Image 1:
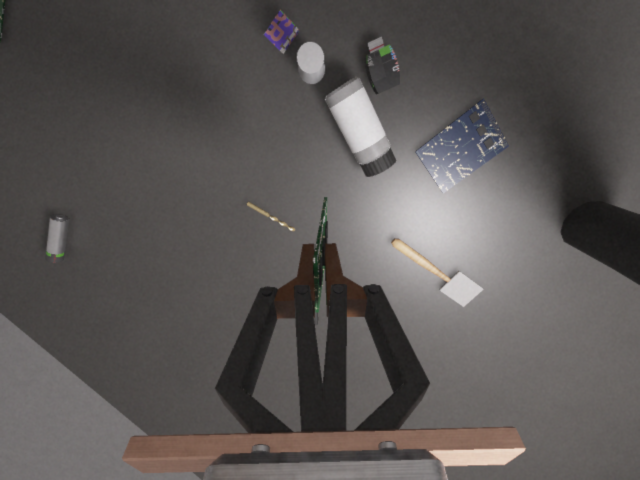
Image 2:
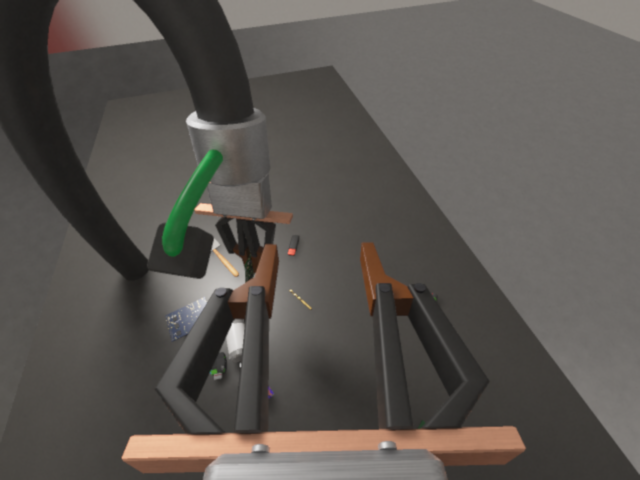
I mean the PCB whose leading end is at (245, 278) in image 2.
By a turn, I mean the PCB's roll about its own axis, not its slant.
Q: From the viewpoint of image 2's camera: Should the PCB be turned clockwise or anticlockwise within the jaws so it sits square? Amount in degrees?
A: 7 degrees anticlockwise

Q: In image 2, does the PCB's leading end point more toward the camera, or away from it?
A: Toward

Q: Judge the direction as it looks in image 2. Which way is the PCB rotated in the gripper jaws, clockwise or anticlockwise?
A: Clockwise

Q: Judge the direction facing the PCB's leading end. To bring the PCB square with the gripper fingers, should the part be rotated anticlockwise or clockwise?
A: Anticlockwise
